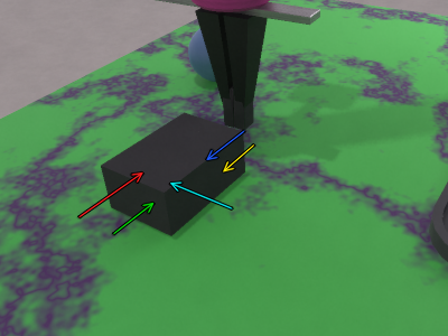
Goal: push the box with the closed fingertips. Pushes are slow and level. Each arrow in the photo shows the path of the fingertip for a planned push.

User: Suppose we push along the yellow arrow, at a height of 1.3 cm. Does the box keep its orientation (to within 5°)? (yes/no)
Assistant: no
